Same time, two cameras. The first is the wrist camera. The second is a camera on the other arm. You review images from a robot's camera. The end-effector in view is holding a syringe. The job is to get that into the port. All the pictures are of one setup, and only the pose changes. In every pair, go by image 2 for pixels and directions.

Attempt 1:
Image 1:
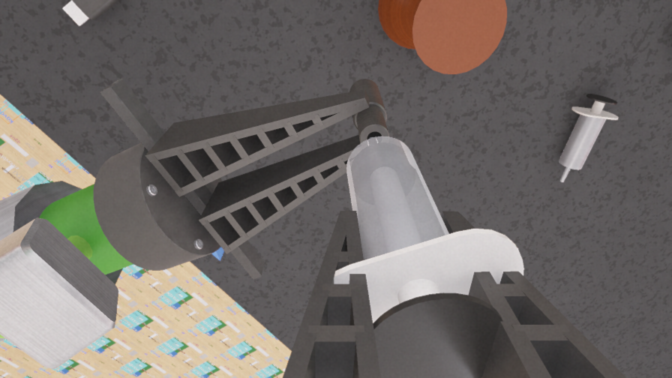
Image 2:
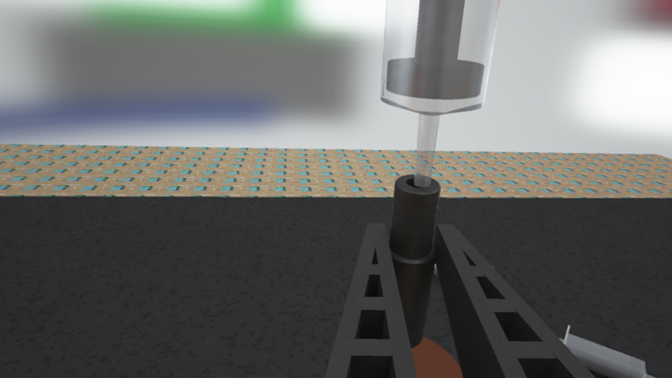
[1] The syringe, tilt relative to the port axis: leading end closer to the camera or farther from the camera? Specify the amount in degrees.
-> 1.9° closer
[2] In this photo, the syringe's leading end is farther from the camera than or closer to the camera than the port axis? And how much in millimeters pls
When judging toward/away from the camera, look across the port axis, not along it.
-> 1.0 mm closer
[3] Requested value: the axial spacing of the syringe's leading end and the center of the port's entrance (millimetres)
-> 0.2

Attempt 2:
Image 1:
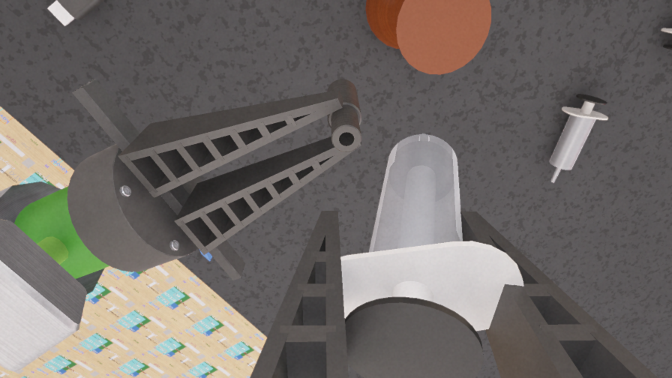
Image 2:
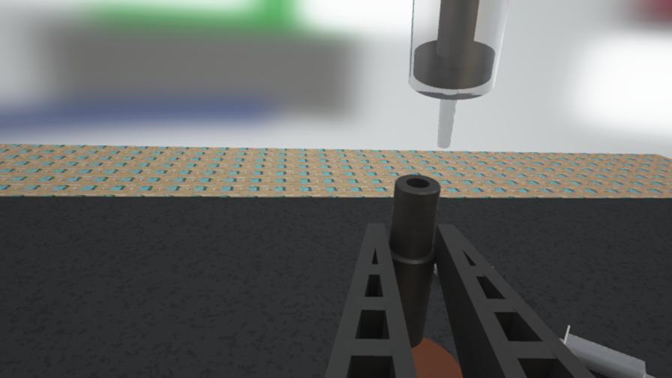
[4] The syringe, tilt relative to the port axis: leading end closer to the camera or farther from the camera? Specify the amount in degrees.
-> 13.1° farther
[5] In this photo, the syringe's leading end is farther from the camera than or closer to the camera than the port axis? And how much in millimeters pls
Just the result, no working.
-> 29.5 mm farther
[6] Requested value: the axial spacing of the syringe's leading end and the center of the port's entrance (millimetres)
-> 0.8

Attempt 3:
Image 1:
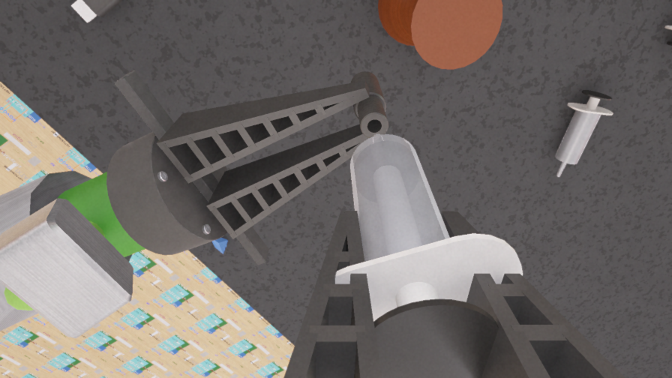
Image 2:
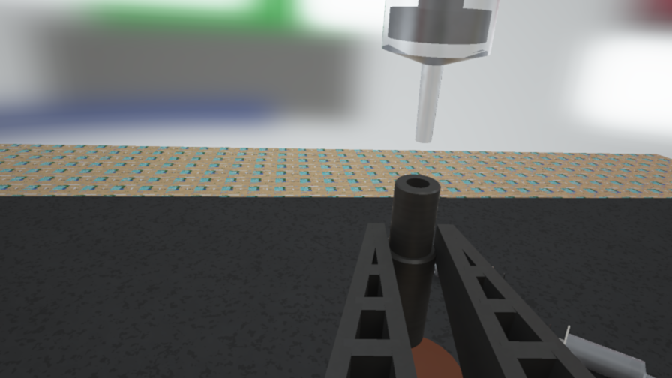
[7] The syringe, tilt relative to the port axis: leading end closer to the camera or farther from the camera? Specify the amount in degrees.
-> 0.0°
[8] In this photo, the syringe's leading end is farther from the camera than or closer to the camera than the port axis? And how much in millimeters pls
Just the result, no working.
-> 0.0 mm
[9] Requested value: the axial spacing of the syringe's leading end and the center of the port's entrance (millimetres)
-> 11.4

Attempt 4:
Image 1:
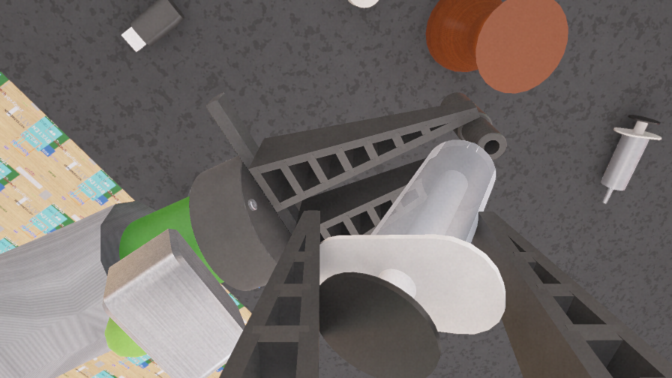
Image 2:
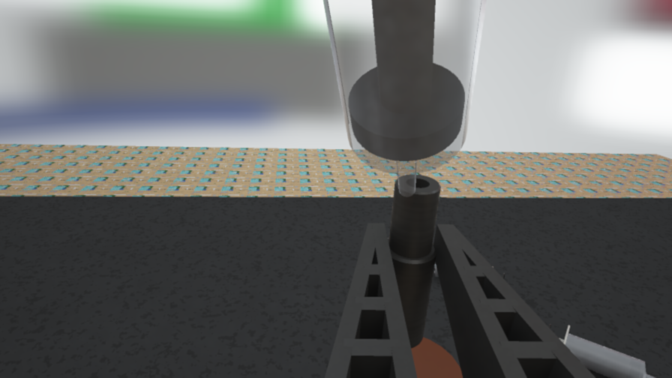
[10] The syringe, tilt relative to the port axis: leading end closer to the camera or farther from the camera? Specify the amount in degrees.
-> 29.2° farther
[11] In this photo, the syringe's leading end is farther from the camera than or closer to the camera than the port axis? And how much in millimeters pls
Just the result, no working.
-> 7.4 mm closer
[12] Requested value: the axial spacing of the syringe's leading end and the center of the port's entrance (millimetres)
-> 1.1
